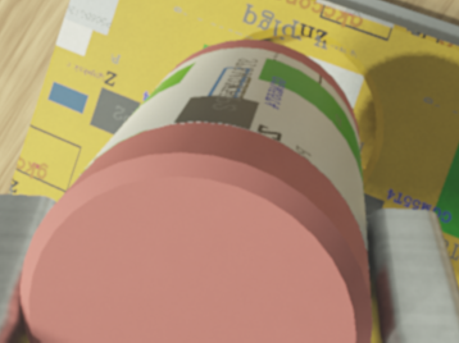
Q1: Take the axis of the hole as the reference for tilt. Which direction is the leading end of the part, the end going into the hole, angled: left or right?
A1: left

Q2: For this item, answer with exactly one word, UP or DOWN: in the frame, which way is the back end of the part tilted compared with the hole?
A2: DOWN

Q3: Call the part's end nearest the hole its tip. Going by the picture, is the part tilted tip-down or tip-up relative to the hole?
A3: tip-up

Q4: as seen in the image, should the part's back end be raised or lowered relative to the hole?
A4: it should be raised.
